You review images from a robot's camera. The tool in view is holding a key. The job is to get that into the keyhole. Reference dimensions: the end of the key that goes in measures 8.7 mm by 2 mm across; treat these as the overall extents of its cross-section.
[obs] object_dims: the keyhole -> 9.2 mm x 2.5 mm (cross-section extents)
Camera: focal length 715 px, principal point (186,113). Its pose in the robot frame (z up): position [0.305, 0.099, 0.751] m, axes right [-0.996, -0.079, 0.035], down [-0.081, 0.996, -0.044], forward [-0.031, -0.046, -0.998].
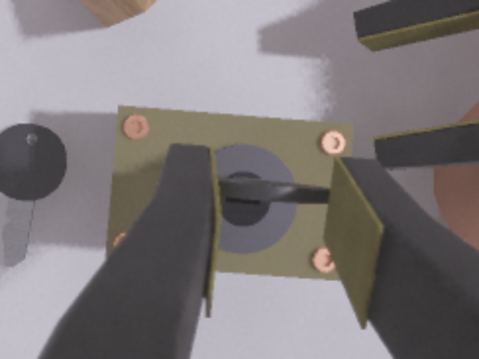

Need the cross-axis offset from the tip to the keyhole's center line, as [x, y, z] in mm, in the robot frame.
[0.3, 4.9, 0.0]
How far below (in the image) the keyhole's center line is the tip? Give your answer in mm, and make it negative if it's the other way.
-4.9
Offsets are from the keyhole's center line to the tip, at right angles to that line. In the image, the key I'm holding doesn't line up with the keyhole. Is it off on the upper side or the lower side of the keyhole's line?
upper
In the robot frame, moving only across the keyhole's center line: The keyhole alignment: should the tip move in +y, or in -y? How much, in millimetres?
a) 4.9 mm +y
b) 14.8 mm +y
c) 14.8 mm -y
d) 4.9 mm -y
a
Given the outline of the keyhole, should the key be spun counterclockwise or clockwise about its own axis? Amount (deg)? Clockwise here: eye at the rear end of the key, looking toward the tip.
0.0°
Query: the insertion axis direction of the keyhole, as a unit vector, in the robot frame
[0.00, 0.00, -1.00]
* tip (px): (249,181)
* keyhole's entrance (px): (243,199)
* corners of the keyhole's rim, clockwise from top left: (226,193), (260,195), (260,205), (225,202)
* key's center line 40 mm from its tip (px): (271,191)
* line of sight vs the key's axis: 6.9°
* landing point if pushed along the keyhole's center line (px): (245,180)
